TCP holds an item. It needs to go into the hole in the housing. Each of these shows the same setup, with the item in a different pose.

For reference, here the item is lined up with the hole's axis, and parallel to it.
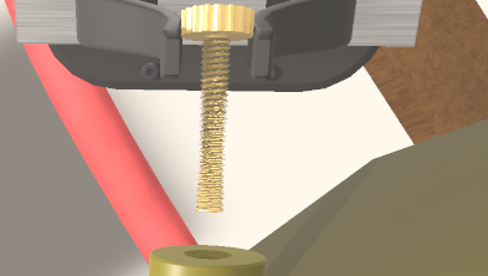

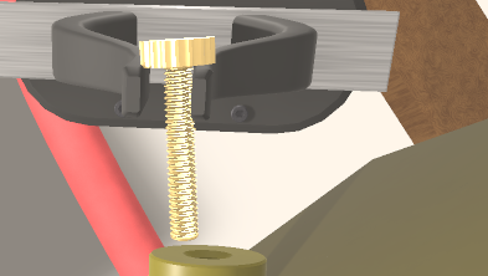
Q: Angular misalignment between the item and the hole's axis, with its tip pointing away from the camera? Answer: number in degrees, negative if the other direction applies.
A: 10
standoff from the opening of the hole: 3 mm

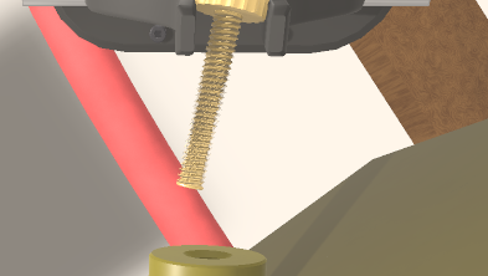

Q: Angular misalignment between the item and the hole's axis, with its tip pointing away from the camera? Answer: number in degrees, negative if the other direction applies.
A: 1
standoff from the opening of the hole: 12 mm

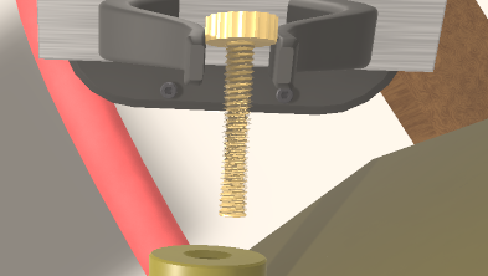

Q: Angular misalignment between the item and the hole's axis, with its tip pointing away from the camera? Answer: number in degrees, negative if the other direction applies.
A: 0
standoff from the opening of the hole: 7 mm

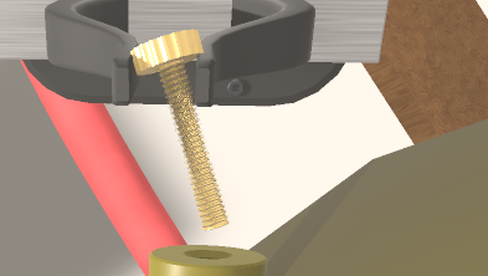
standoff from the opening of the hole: 5 mm

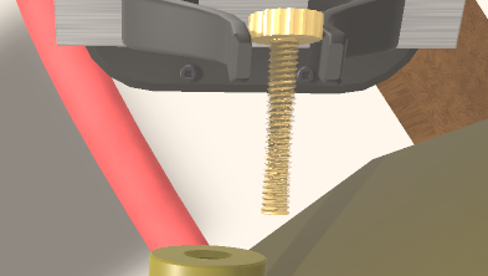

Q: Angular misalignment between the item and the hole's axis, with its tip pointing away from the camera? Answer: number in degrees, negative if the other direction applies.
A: 0
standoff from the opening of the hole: 7 mm

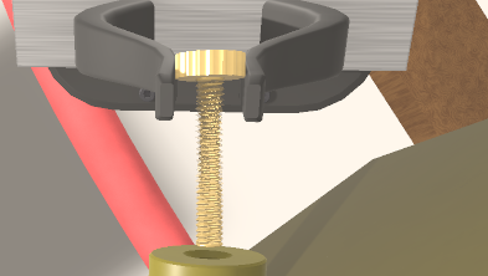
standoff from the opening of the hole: 1 mm

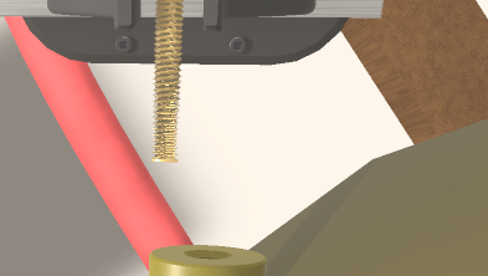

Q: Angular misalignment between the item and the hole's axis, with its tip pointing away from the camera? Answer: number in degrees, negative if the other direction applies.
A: 0
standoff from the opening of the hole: 16 mm
